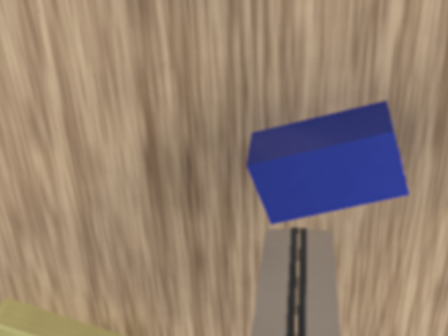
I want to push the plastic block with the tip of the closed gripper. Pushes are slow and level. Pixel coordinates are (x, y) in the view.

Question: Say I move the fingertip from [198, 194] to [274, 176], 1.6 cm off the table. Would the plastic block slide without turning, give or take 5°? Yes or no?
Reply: Yes

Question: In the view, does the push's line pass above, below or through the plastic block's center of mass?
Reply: Through it

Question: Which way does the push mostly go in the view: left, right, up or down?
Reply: right
